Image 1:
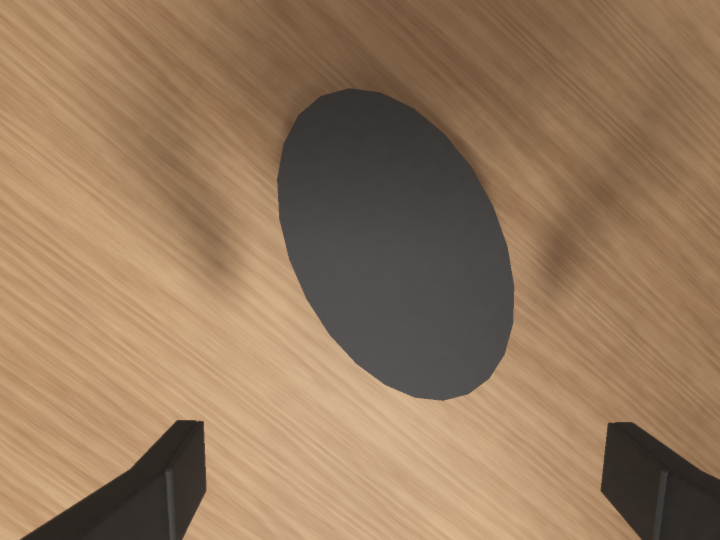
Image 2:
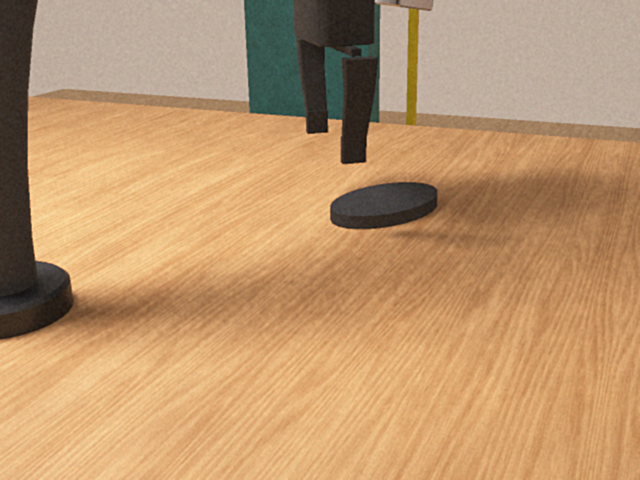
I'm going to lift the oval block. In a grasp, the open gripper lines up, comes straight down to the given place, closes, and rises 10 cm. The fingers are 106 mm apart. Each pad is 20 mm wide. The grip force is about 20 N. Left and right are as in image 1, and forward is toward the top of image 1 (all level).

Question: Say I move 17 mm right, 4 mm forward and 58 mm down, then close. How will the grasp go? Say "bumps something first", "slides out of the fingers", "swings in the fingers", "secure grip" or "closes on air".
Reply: slides out of the fingers
